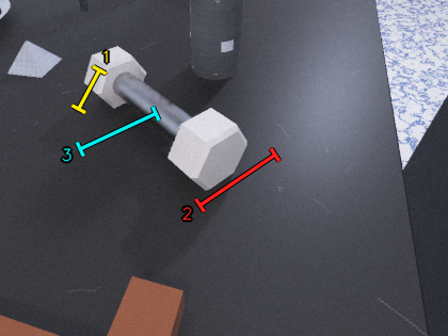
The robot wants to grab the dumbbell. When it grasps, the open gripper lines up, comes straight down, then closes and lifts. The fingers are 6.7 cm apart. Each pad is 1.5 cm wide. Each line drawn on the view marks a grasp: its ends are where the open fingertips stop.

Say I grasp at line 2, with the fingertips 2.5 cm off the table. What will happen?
The fingers miss it, and close on air.
